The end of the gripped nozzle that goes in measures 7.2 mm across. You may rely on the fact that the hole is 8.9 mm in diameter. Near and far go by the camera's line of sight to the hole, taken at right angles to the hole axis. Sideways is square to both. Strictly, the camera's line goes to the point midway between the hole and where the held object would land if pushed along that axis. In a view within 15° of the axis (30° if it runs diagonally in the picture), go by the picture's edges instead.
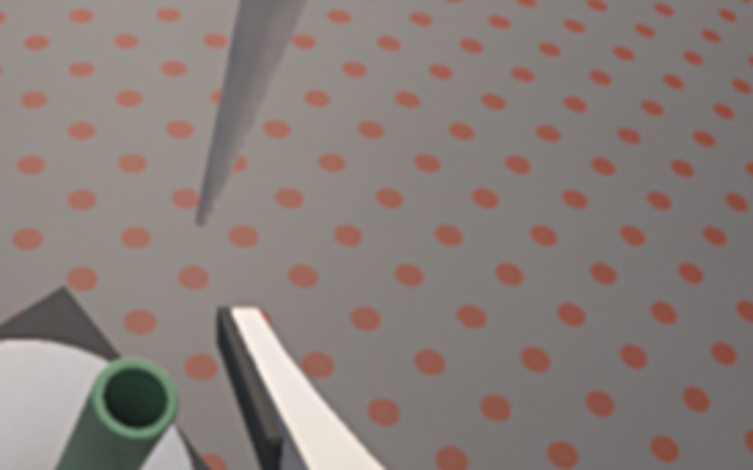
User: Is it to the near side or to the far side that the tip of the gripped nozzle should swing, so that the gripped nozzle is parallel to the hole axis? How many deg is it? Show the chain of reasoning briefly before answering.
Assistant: Tip at (201, 222)
20 mm back along its center line: (251, 67)
If it were straight, that would be at (256, 111)
The difference has a component of 43.0 px to the far side
At about 8.1 px/mm, that's 43.0 / 8.1 = 5.3 mm
Its tail end leans asin(5.3 / 20) = 15° that way, so its tip points to the near side
So: Far side, 15°
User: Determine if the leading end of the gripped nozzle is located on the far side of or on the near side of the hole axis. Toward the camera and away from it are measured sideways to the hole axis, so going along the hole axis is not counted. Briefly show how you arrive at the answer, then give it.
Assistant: Tip at (201, 222), hole at (135, 397)
Gap along the axis ≈ 36.9 mm
Pushed straight in, it lands at (131, 361)
Its miss has a component of 29.9 px to the far side
Scale that way ≈ 6.82 px/mm
Offset = 29.9 / 6.82 = 4.4 mm
So: Far side
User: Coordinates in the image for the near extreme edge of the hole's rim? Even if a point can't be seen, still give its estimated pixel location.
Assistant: (121, 425)
